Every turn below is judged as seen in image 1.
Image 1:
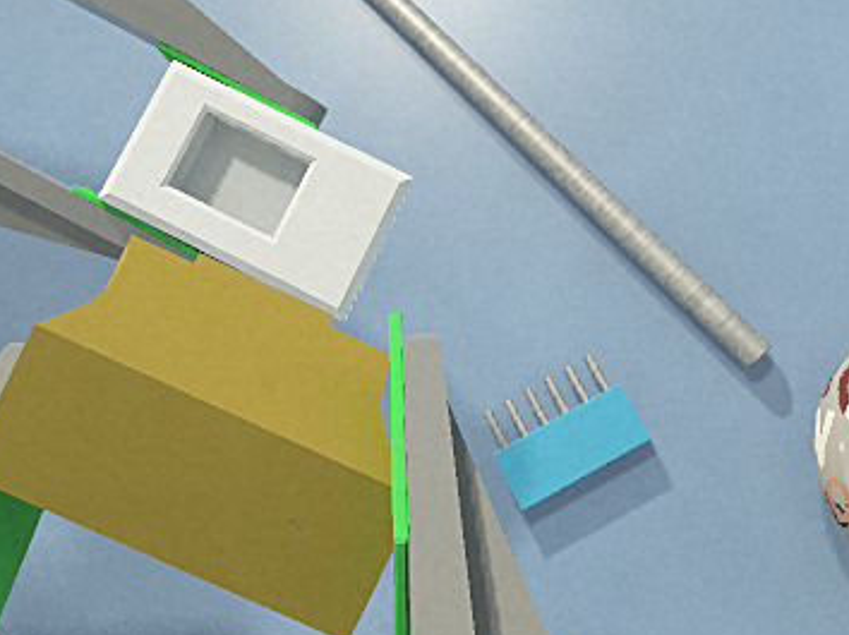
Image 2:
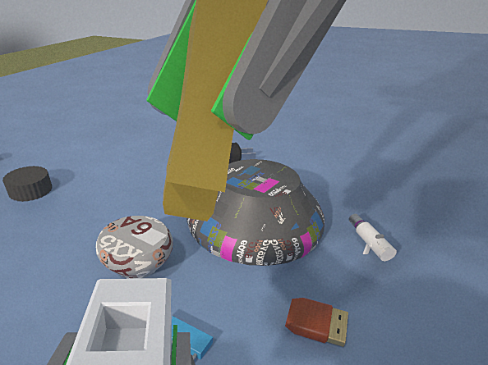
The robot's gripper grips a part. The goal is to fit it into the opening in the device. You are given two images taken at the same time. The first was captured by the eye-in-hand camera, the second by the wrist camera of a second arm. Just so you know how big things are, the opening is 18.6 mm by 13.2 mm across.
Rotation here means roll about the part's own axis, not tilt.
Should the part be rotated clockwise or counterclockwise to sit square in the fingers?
Counterclockwise
